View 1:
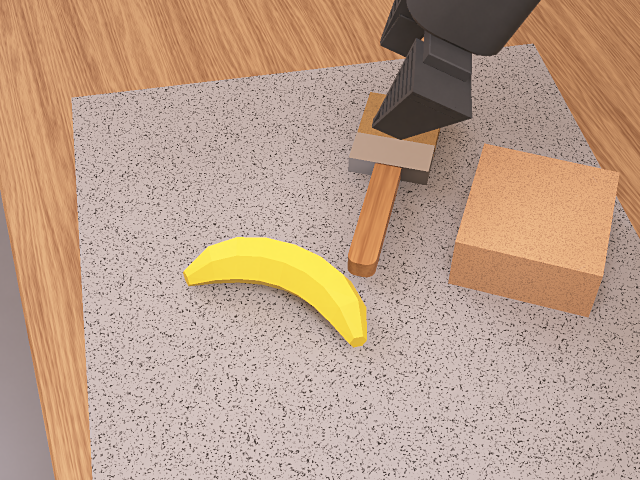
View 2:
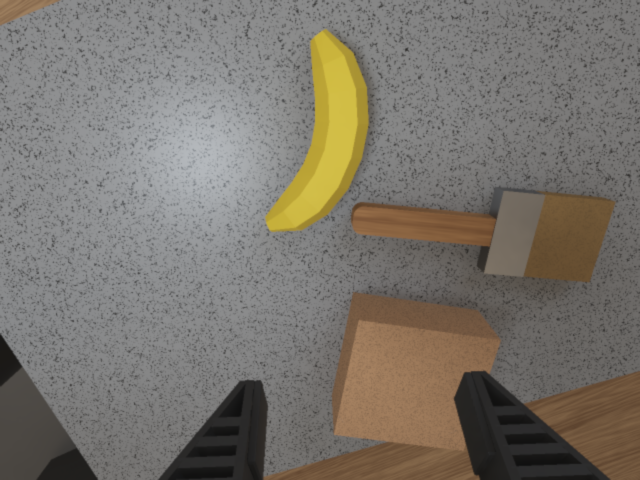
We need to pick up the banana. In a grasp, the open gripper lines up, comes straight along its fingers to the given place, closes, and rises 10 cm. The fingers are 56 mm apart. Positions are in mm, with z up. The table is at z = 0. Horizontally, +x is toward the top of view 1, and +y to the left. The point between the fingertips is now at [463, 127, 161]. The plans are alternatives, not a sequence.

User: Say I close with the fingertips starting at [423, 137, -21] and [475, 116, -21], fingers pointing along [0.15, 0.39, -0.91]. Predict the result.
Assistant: A finger hits the box on the way in.

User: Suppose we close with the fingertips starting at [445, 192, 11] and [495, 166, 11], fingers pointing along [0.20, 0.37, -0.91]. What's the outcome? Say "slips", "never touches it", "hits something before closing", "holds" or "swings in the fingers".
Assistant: holds

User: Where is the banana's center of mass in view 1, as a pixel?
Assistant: [285, 276]
